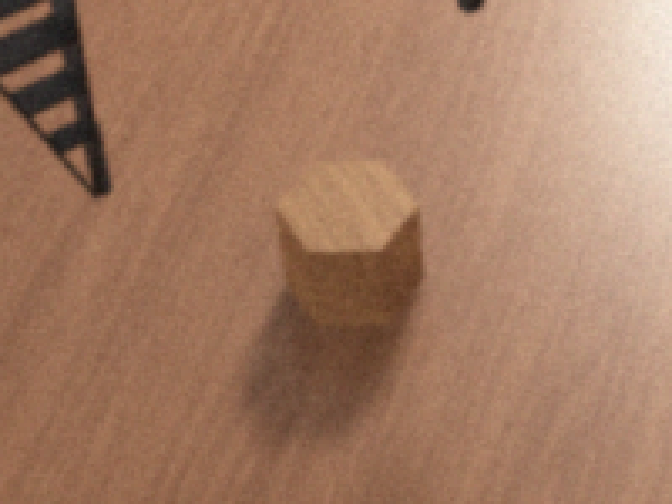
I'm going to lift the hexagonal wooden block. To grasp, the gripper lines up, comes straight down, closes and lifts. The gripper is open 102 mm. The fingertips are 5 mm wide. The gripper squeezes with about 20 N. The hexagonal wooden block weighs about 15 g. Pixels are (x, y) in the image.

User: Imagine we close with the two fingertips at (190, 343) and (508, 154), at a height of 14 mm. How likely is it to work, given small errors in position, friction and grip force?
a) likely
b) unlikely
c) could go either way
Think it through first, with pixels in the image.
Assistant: Way in: clear.
The fingers overlap it by 13 mm from their tips.
Width at the pads: 32 mm
Once gripped, the pads press on it about 10° from head-on.
Weight: about 15 g
Center of mass: (350, 243), 2 mm horizontally from the middle of where it's gripped
The pads can hold that.
Answer: a
